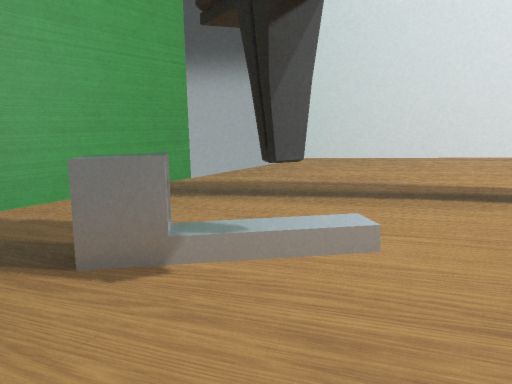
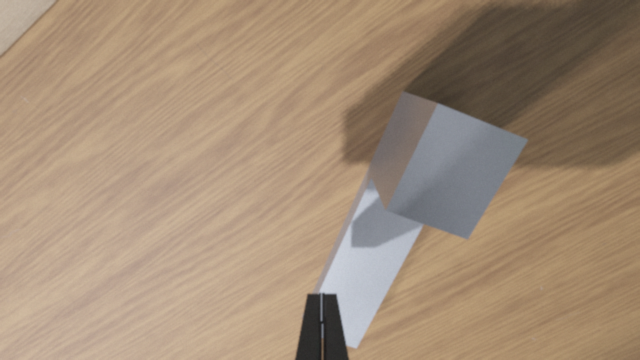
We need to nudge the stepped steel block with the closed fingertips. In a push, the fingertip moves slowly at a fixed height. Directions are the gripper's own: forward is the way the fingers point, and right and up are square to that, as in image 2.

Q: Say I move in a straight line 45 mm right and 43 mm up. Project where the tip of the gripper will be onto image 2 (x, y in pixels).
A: (447, 208)

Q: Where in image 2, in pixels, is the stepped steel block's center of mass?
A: (400, 205)

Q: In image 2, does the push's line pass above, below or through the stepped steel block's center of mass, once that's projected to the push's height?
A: Through it

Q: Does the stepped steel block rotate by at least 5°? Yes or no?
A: No
